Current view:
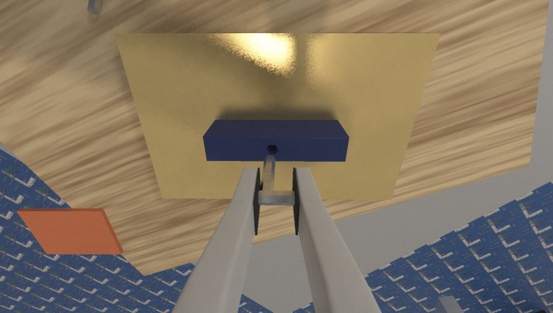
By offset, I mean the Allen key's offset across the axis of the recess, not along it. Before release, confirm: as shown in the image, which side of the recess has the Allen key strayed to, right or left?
Left
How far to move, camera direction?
3.3 mm toward the camera.
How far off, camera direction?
3.3 mm too far from the camera.
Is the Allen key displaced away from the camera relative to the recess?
Yes
